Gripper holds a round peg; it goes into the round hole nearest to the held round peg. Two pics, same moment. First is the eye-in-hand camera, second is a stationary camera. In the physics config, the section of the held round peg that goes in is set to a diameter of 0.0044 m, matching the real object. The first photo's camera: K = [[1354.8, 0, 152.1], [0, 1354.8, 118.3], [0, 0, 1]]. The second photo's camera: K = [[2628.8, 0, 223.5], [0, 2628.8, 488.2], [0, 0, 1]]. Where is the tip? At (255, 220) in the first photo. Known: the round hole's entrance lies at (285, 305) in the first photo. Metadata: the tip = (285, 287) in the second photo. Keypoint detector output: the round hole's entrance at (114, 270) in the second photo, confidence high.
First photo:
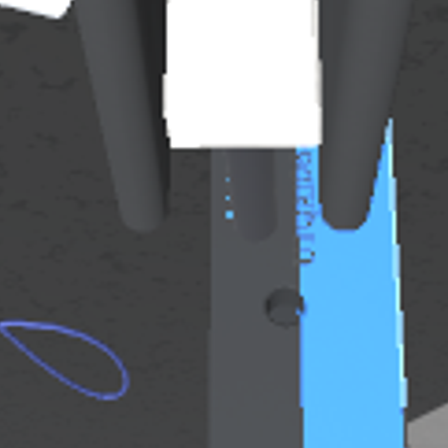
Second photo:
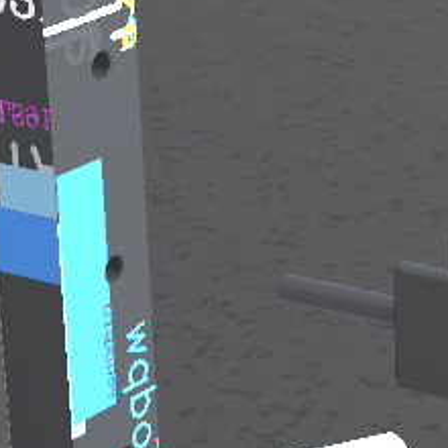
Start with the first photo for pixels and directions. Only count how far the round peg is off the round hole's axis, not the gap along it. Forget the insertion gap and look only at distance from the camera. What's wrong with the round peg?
Too close to the camera.
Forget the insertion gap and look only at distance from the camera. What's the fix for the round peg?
Move it away from the camera.
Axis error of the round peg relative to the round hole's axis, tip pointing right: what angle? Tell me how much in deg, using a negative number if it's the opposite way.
1.2
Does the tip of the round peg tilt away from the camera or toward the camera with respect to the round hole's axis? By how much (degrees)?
0.0 degrees
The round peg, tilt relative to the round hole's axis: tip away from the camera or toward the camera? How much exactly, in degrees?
0.0 degrees
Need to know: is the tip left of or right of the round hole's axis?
Left
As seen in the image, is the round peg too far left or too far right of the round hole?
Too far left
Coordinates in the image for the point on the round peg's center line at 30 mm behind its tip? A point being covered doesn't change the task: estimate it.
(244, 76)
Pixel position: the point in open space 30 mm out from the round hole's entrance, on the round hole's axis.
(289, 209)
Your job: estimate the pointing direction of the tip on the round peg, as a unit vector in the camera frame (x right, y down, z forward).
[0.09, 0.44, 0.89]
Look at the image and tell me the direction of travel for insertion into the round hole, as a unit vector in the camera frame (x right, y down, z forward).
[0.07, 0.44, 0.90]
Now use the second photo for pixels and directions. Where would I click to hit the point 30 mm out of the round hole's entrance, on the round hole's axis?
(261, 303)
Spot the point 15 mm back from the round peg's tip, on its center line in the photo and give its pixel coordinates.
(364, 304)
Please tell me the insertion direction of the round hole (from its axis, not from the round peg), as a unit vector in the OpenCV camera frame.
[-0.80, -0.22, 0.56]
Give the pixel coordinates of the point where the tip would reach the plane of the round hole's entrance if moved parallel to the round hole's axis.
(127, 252)
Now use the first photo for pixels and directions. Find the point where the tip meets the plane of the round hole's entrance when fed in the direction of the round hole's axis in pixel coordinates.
(256, 322)
